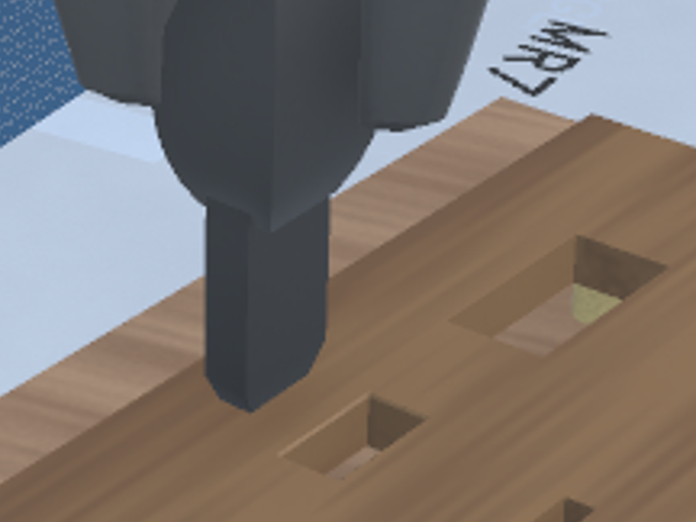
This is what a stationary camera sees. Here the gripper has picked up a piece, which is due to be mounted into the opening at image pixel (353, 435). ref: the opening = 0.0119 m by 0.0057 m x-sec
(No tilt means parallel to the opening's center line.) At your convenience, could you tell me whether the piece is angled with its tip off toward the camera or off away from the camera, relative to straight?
Away
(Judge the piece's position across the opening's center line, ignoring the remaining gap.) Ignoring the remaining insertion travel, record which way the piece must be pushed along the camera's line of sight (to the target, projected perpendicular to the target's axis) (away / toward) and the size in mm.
Toward, 4.7 mm
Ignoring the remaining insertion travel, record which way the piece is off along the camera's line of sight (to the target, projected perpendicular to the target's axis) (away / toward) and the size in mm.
Away, 4.7 mm
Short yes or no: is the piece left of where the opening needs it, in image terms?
Yes
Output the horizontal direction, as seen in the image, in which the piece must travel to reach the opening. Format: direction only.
right
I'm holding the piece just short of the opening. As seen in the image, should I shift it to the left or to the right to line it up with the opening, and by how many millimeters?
To the right, 7.3 mm
